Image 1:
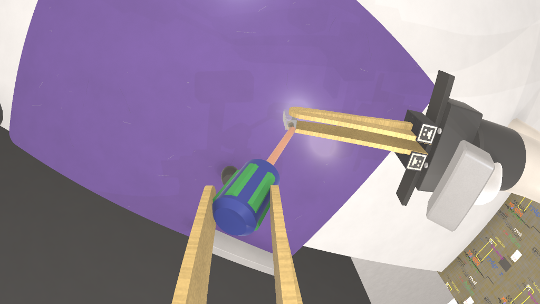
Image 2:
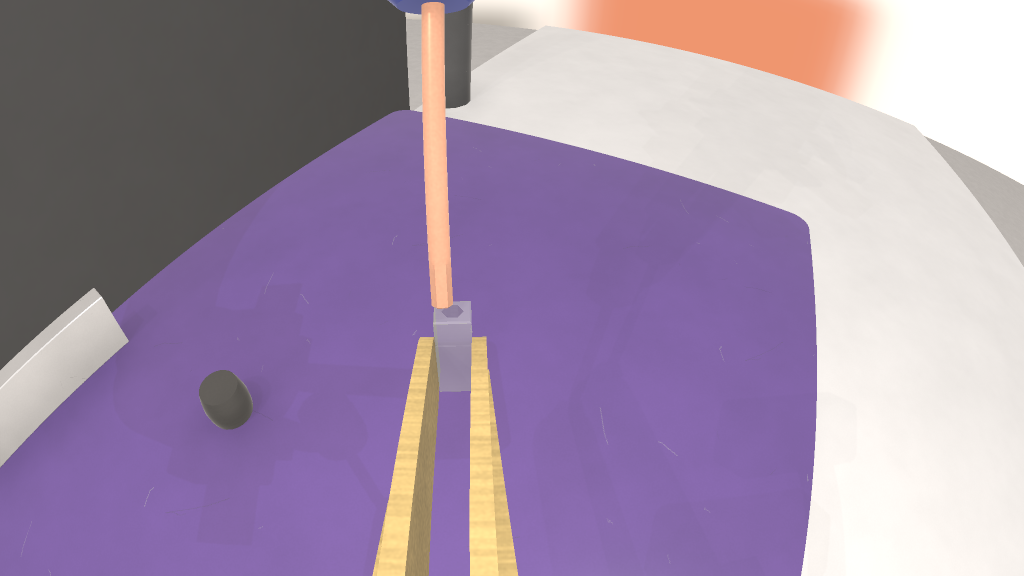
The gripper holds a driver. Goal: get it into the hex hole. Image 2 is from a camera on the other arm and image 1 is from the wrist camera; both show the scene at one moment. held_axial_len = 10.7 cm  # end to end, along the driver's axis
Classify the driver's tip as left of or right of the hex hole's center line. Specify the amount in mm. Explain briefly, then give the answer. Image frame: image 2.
Tip at (442, 306), hex hole at (452, 311)
Gap along the axis ≈ 2.5 mm
Pushed straight in, it lands at (443, 314)
Its miss has a component of 9.5 px left
Scale that way ≈ 4.38 px/mm
Offset = 9.5 / 4.38 = 2.2 mm
Answer: left, 2.2 mm

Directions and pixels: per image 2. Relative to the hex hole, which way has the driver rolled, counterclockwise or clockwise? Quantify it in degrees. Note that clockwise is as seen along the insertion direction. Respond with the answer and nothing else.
counterclockwise, 4°

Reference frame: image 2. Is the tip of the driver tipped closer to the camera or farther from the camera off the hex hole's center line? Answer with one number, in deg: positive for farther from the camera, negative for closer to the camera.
-21
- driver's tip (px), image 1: (292, 129)
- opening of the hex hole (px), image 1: (291, 125)
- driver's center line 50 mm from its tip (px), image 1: (272, 159)
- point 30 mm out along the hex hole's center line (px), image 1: (296, 142)
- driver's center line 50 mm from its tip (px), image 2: (433, 77)
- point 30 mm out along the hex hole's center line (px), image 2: (447, 192)
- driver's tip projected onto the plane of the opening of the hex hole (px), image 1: (292, 127)

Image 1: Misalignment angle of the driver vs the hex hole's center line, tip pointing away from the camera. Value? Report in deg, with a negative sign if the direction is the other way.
8

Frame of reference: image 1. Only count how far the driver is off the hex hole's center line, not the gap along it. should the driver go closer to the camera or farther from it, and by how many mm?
closer to the camera, 2.4 mm
